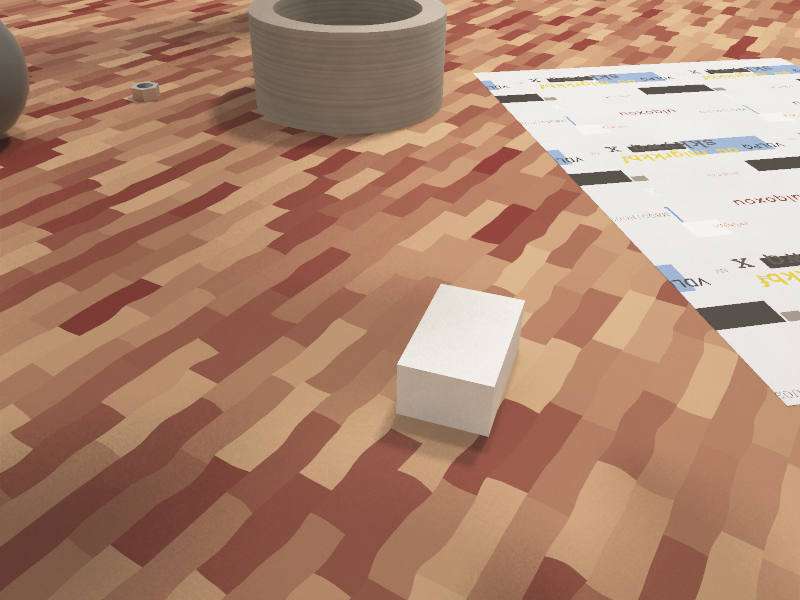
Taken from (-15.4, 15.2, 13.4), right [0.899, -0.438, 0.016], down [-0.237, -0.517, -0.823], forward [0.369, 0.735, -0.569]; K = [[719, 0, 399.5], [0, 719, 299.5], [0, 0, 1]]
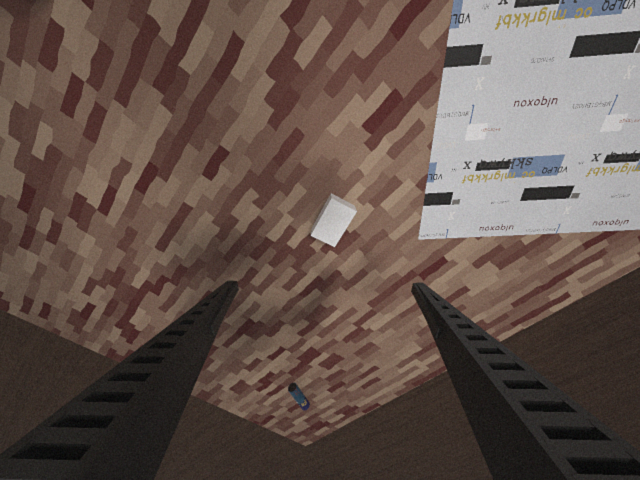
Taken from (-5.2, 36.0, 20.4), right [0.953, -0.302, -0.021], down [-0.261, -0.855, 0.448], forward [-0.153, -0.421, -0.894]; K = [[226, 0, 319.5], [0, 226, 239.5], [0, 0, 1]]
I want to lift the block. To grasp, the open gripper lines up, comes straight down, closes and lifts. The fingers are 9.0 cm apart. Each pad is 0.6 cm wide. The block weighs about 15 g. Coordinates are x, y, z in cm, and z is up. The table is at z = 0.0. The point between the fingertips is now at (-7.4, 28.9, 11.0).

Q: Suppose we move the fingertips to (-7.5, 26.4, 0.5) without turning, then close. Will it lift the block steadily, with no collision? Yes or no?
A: No

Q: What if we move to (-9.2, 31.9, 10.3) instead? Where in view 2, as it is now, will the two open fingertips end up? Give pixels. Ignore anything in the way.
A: (184, 238) and (363, 239)

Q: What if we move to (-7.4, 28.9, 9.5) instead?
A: (247, 268) and (402, 270)

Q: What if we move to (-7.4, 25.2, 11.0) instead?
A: (267, 332) and (421, 335)

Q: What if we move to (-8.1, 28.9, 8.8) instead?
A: (241, 264) and (388, 266)

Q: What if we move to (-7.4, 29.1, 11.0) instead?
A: (236, 282) and (411, 284)

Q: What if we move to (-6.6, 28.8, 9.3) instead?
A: (261, 264) and (416, 265)

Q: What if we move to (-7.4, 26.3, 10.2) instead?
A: (262, 309) and (412, 311)
